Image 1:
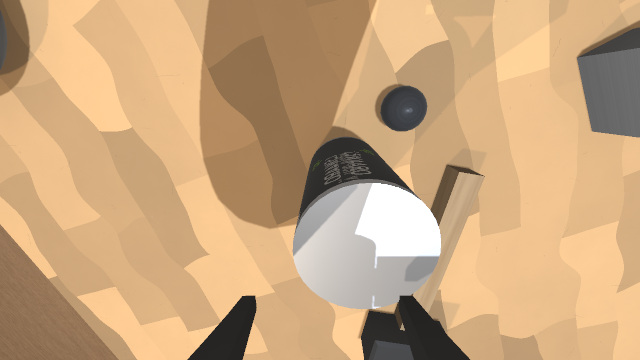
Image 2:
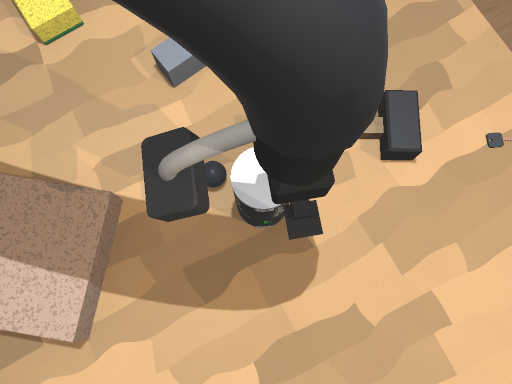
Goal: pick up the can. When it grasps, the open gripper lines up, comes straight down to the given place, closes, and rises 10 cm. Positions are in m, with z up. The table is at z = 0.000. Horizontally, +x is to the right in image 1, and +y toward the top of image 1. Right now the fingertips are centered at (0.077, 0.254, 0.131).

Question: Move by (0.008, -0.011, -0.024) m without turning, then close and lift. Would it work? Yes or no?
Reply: No

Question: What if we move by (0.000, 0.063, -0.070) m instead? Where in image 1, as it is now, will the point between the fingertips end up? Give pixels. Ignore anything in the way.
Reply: (327, 133)

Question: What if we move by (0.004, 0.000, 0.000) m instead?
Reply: (337, 301)
